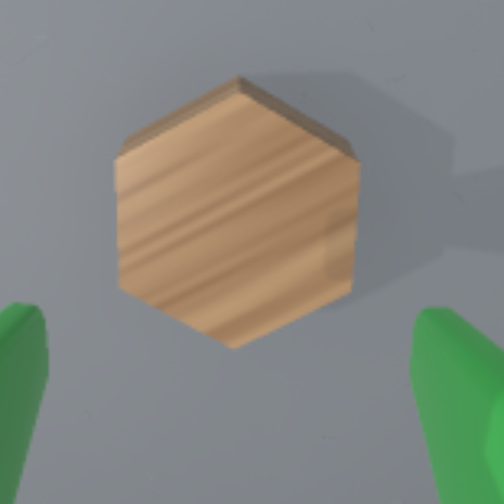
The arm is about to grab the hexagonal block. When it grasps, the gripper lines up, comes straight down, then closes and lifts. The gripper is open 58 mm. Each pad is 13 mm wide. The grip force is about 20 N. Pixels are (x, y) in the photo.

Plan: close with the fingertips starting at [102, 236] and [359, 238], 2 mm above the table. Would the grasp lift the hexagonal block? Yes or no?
Yes
